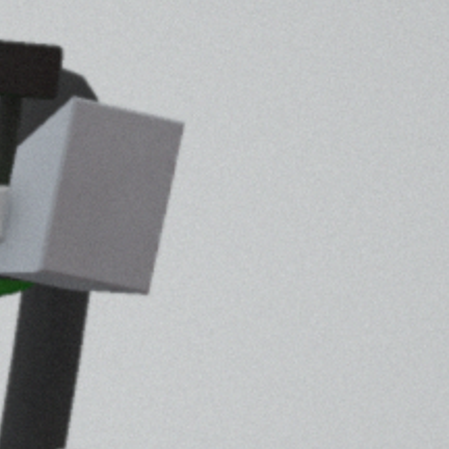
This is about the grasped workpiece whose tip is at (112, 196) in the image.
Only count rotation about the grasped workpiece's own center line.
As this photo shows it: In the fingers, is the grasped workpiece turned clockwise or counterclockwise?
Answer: clockwise
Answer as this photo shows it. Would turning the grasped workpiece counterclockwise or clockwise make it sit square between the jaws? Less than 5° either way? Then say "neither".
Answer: counterclockwise
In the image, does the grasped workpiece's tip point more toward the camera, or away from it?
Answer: toward
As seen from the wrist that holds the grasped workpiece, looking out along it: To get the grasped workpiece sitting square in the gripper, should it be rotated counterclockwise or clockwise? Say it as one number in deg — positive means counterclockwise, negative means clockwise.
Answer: -7
